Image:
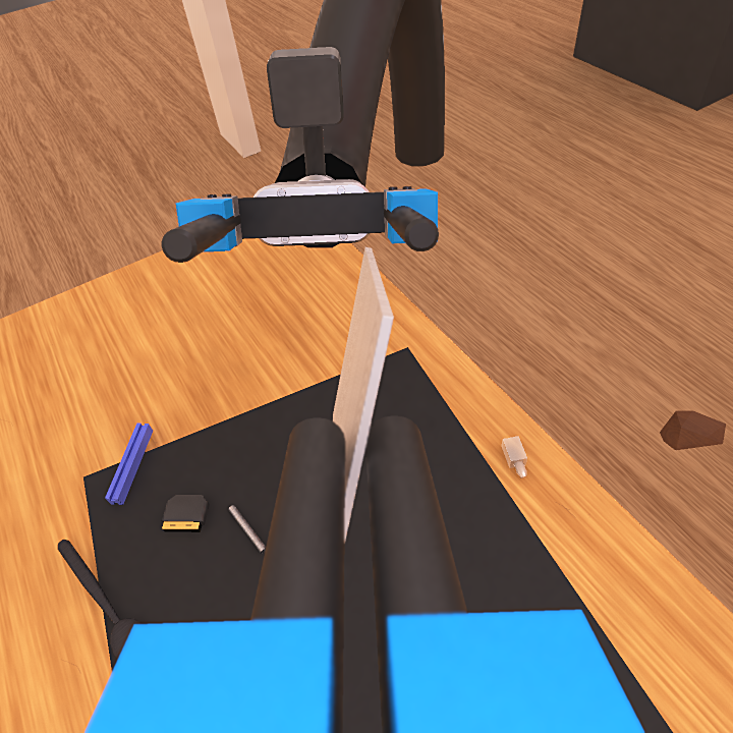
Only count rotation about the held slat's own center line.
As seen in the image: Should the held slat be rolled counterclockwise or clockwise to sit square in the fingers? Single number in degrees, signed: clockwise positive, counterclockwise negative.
-12
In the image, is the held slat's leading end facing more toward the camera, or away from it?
away
